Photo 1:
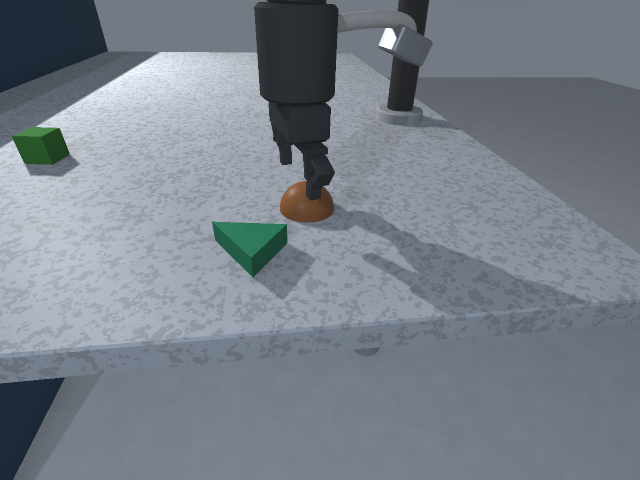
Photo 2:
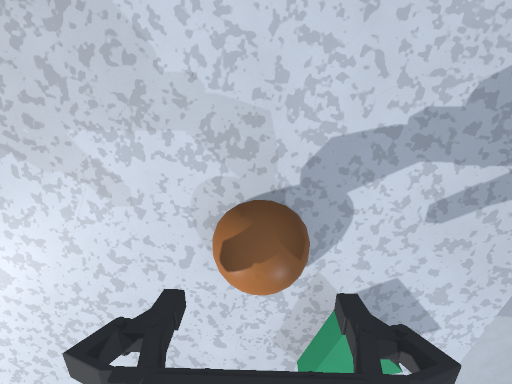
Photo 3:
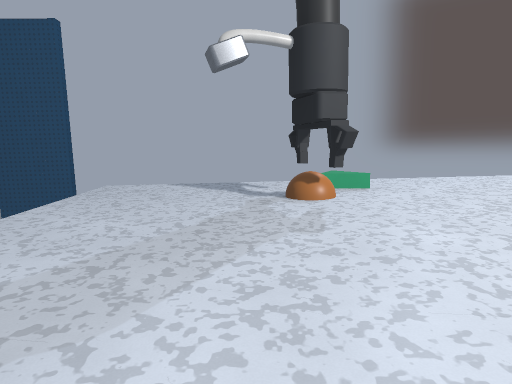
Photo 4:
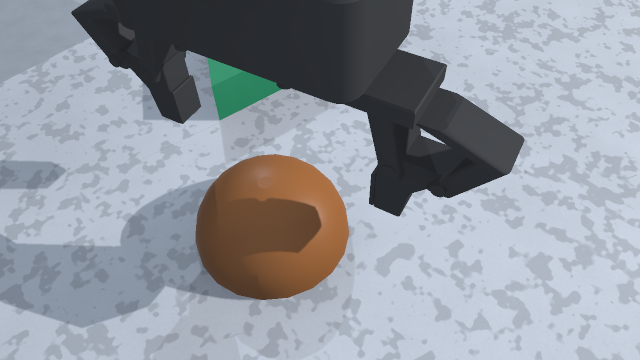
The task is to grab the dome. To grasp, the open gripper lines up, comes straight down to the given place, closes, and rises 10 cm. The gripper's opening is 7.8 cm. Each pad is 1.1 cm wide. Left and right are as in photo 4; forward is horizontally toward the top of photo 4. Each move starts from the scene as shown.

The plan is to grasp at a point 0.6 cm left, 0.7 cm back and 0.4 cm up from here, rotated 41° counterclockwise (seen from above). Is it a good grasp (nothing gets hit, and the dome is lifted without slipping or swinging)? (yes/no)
no

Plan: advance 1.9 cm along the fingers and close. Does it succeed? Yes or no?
No

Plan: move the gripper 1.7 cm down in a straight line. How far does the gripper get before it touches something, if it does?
All the way
